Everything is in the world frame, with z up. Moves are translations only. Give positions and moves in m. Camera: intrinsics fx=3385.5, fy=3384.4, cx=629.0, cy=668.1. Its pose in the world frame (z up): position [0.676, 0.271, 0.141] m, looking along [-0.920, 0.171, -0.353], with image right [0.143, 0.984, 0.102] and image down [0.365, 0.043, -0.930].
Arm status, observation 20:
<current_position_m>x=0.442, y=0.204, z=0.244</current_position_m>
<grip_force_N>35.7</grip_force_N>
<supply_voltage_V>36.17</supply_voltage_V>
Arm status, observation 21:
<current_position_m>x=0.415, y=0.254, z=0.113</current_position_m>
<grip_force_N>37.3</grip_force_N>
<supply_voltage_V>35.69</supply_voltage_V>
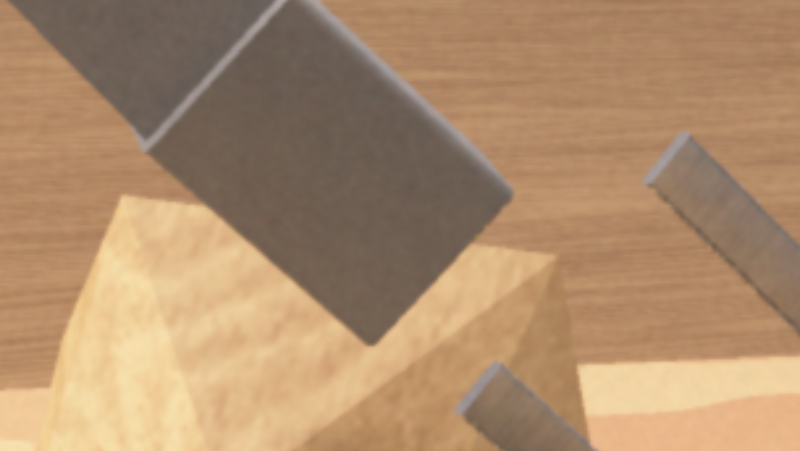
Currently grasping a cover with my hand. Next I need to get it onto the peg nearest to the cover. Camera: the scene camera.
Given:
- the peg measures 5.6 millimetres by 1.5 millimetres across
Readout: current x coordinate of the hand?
0.415

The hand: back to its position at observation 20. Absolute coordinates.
x=0.442, y=0.204, z=0.244
